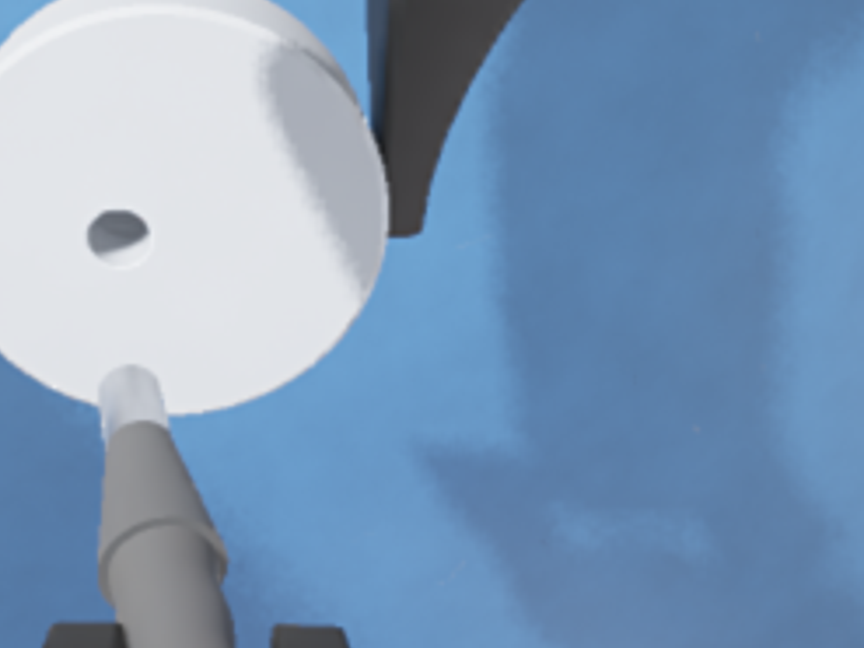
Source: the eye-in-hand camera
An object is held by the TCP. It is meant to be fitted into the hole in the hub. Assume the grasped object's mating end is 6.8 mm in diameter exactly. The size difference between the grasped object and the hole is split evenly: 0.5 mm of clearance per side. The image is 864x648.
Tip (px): (128, 389)
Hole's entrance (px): (119, 239)
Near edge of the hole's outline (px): (122, 210)
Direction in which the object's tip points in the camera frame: [-0.17, -0.41, 0.90]
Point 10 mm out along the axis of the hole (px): (113, 278)
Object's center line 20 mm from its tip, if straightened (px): (115, 513)
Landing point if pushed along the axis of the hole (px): (138, 300)
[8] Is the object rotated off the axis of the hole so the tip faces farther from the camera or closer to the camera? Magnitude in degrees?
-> 1° farther
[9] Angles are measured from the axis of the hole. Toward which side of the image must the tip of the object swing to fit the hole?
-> Right
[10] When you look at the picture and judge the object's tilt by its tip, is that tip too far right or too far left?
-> The tip is too far left.
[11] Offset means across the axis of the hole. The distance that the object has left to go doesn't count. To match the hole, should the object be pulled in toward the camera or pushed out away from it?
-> Pulled in
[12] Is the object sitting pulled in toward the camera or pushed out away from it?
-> Pushed out away from the camera, 8.1 mm.
